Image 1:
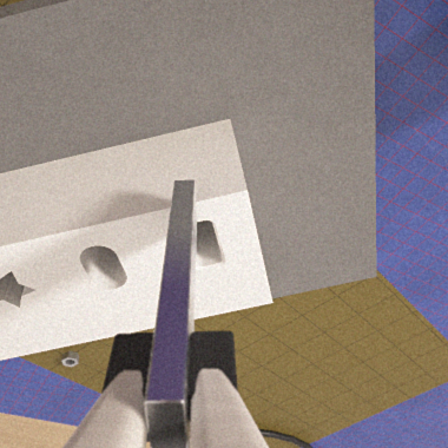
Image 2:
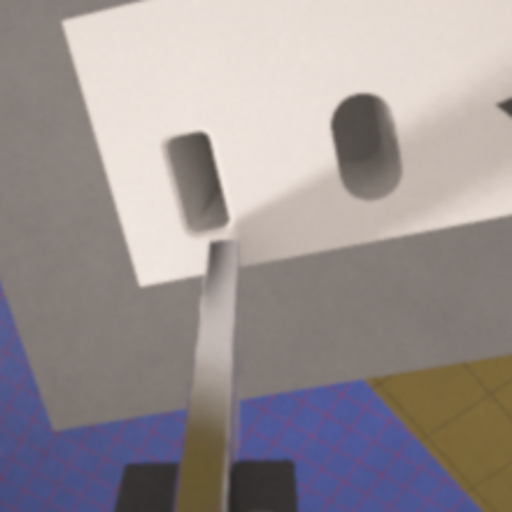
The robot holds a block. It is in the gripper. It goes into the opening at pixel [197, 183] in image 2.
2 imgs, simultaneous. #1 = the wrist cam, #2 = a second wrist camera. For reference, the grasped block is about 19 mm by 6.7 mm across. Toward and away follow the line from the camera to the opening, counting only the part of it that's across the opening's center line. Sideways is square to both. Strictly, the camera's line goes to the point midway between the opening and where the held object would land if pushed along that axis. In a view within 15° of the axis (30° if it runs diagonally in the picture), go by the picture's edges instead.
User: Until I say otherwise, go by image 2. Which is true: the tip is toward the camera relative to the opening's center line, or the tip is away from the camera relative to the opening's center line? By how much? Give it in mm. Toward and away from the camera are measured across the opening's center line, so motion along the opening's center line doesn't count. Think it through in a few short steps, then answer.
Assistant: Image 2: tip at (226, 277), opening at (197, 183)
Image 1: tip at (185, 205), opening at (204, 246)
Let g be the gap along the axis, d the offset away from image 2's camera, and s the offset to the right in image 2
s ≈ 14.8 mm
In image 2 it looks 13.2 mm out along the axis: 0.26 g + 0.95 d - 0.18 s = 13.2
In image 1 it looks -13.8 mm out along the axis: 0.71 g - 0.61 d - 0.35 s = -13.8
Solving: g = 1.8 mm, d = 16.2 mm
Answer: away, 16.2 mm
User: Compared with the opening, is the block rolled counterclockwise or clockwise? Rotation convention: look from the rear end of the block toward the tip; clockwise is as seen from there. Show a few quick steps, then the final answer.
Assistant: Across its tip, its midline runs from (211, 277) to (240, 276)
Matched to the opening, that would run from (211, 279) to (240, 274)
So it's rolled about 12° clockwise
Answer: clockwise
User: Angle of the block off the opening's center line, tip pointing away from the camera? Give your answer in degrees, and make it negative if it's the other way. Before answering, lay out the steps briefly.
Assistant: Tip at (226, 277)
50 mm back along its center line: (214, 433)
If it were straight, that would be at (188, 388)
The difference has a component of 33.4 px away from the camera
At about 5.56 px/mm, that's 33.4 / 5.56 = 6.0 mm
Its rear end leans asin(6.0 / 50) = 7° that way, so its tip points toward the camera
Answer: -7
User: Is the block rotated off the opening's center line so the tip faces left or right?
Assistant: left
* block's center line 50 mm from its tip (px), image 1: (177, 314)
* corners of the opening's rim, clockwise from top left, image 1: (183, 227), (211, 220), (224, 264), (198, 269)
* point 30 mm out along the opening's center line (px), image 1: (211, 315)
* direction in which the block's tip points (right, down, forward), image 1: [-0.01, -0.45, 0.89]
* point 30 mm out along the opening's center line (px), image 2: (171, 219)
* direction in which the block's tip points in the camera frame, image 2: [-0.01, -0.45, 0.89]
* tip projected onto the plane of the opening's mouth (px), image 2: (227, 274)
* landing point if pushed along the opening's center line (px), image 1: (185, 201)
